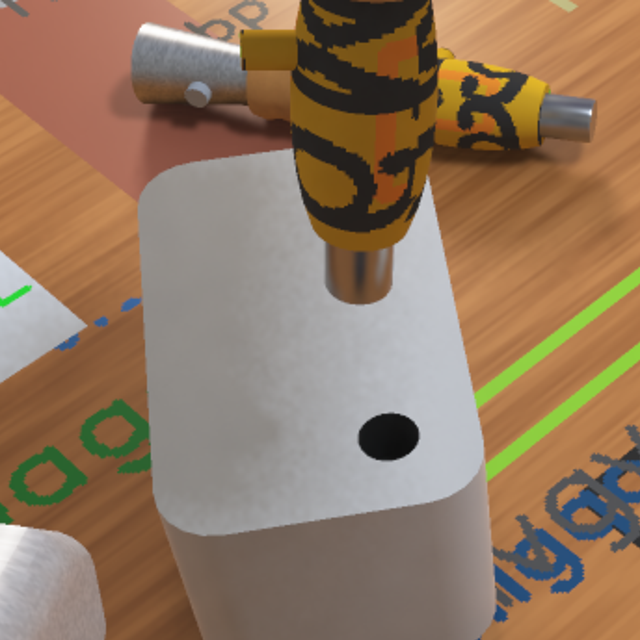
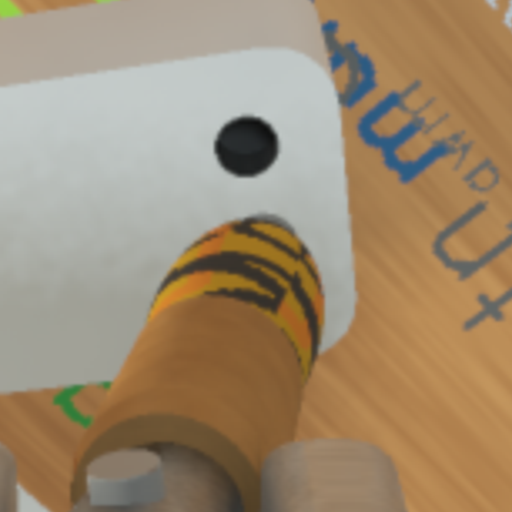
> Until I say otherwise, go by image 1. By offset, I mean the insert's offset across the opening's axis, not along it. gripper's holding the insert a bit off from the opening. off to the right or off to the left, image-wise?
to the left
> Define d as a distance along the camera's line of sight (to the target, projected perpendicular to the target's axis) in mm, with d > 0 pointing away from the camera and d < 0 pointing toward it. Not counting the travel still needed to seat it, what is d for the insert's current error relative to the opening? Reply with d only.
-1
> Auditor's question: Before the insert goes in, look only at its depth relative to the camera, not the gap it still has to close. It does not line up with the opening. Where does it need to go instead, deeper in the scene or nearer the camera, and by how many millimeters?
Deeper in the scene, 1 mm
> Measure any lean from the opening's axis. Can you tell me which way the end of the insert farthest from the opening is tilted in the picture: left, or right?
Right
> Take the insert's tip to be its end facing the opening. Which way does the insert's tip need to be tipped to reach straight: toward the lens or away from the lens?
Away from the lens, by 6°.
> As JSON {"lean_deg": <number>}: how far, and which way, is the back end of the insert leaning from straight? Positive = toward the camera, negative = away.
{"lean_deg": -6}
